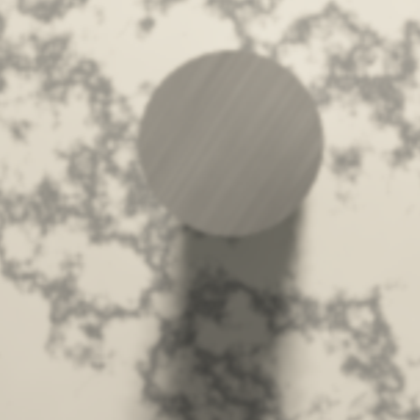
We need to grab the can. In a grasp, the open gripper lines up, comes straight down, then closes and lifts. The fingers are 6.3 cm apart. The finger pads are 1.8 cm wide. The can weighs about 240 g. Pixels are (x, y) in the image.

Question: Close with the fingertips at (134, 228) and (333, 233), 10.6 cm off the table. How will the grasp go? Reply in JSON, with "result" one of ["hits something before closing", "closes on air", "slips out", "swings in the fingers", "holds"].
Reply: {"result": "slips out"}
